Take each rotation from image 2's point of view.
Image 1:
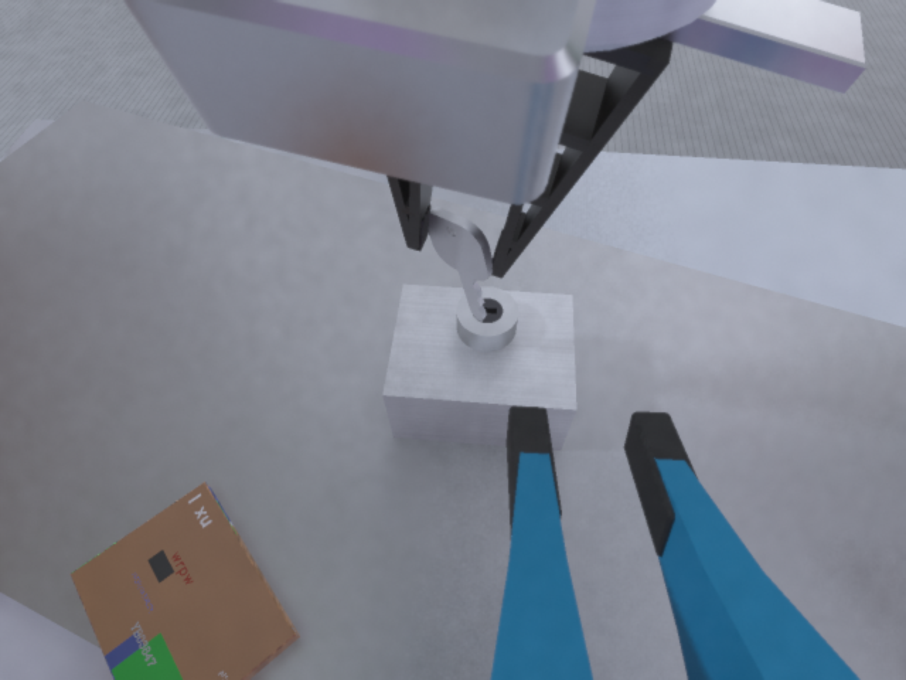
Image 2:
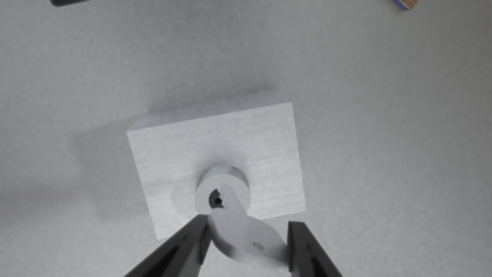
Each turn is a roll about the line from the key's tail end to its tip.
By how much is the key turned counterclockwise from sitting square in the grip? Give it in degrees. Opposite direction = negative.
-23
